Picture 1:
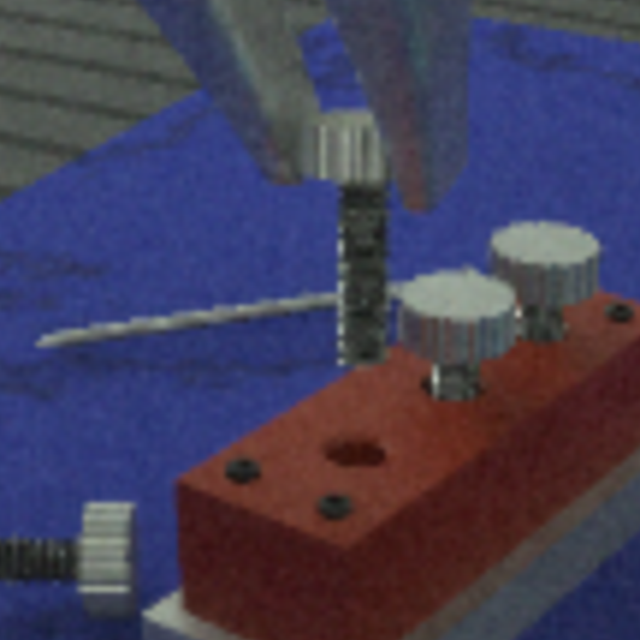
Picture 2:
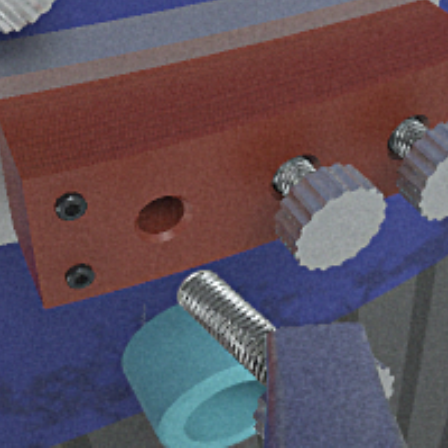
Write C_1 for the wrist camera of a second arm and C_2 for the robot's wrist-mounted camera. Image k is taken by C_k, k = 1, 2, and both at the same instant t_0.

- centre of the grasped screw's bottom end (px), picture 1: (363, 360)
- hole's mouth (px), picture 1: (357, 449)
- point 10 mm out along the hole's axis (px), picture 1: (358, 372)
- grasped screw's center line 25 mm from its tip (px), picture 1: (364, 138)
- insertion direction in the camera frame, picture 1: [-0.04, 0.86, 0.50]
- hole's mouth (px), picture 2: (163, 219)
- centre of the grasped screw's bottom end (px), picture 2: (196, 287)
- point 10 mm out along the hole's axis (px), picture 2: (194, 268)
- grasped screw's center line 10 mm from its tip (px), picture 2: (244, 333)
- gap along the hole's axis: 12.1 mm
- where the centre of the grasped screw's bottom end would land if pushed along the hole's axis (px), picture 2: (158, 227)
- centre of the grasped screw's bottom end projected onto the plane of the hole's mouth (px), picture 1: (362, 455)
